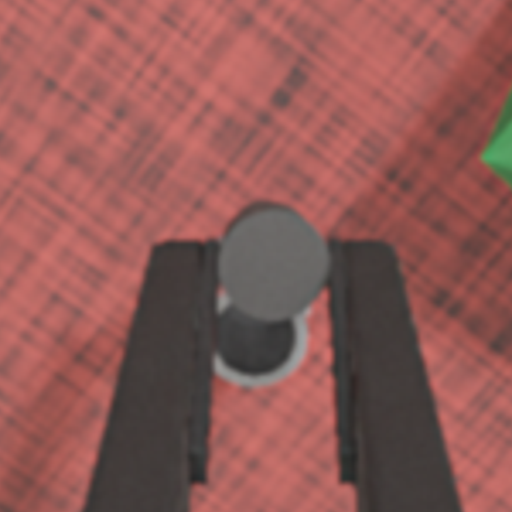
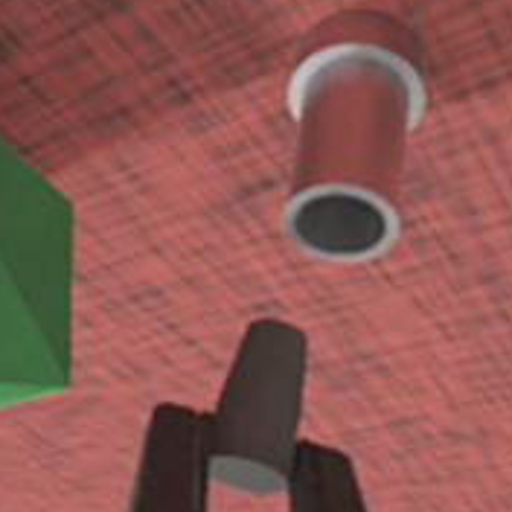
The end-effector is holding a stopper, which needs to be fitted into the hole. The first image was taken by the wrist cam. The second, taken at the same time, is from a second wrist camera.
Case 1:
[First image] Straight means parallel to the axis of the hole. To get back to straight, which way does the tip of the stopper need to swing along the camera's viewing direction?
Toward the camera
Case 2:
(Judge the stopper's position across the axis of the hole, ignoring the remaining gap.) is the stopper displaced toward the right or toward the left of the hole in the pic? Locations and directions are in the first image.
toward the right
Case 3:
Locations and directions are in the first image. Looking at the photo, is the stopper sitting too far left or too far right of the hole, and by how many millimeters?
Too far right, 0.8 mm
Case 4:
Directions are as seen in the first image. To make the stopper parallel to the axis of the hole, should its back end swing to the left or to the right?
Left
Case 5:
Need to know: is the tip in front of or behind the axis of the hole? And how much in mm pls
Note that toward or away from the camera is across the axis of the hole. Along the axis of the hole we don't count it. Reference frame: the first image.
In front, 18.0 mm
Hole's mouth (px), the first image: (254, 336)
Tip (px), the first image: (264, 234)
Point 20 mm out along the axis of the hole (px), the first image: (251, 388)
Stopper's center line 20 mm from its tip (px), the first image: (272, 261)
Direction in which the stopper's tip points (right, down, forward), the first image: [-0.06, -0.16, 0.98]
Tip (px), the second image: (277, 335)
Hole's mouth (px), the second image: (340, 225)
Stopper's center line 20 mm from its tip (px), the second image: (247, 455)
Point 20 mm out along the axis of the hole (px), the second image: (324, 347)
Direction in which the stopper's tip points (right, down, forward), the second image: [0.22, -0.89, 0.39]
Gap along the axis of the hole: 8.3 mm
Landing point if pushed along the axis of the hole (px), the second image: (284, 290)
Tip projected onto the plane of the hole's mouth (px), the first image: (264, 220)
